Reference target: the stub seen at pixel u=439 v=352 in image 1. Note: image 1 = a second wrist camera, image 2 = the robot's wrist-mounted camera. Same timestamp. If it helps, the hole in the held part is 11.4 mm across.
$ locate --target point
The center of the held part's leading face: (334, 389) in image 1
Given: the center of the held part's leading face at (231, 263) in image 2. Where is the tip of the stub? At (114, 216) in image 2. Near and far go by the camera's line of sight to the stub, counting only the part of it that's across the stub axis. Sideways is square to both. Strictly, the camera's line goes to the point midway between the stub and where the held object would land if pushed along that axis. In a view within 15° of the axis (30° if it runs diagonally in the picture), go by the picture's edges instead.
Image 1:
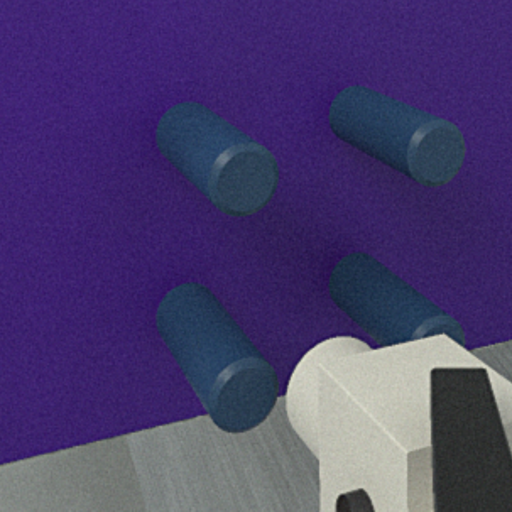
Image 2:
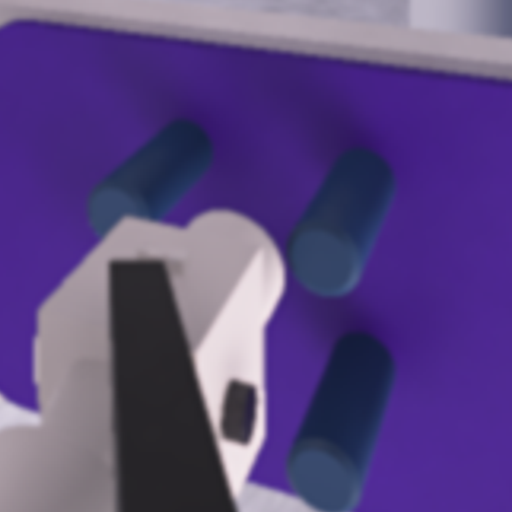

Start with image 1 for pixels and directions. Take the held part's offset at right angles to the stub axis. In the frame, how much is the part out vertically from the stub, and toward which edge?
14.2 mm, toward the bottom edge

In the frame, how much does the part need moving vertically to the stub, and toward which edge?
14.2 mm, toward the top edge

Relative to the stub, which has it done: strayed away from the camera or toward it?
toward

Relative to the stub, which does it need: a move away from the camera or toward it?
away

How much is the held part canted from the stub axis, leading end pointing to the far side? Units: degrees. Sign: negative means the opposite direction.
2

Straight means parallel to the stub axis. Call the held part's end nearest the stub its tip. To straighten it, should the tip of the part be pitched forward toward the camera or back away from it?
The tip should be pitched forward toward the camera.

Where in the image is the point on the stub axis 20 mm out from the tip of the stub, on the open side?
(511, 412)

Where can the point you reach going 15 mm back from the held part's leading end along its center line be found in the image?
(380, 437)

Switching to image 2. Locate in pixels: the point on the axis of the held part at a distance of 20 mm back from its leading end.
(181, 339)

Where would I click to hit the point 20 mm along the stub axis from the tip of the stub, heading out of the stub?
(55, 273)

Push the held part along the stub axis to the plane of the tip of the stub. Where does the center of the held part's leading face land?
(241, 249)

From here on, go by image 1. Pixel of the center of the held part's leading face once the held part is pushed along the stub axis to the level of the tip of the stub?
(321, 375)
